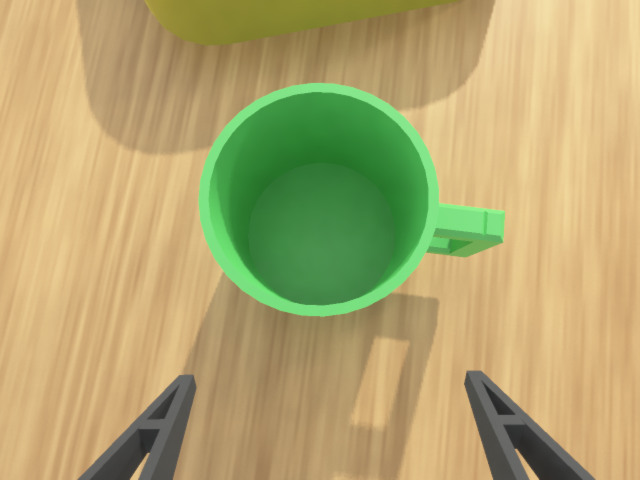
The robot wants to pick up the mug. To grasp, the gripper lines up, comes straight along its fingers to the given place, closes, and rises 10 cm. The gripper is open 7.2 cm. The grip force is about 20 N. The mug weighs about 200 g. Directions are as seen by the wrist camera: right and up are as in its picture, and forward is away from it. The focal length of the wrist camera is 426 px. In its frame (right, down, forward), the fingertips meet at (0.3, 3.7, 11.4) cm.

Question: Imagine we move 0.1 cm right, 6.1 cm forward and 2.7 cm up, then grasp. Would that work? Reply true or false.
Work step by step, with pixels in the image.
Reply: Open fingertips: (242, 265) and (417, 262)
Their height above the table: 4.4 cm
Way in: a finger hits the mug at (237, 273).
Answer: false

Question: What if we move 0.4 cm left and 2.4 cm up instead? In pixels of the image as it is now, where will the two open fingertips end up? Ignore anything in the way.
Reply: (179, 292) and (449, 287)

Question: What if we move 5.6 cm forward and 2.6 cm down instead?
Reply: (236, 399) and (417, 396)

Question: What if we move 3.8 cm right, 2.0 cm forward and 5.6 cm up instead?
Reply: (335, 182) and (565, 177)

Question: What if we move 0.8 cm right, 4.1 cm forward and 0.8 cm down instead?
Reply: (249, 364) and (447, 361)

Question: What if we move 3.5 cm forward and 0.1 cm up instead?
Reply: (224, 344) and (431, 341)

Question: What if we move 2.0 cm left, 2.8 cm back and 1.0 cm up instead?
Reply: (56, 376) and (413, 370)

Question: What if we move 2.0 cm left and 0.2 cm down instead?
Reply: (122, 390) and (391, 386)
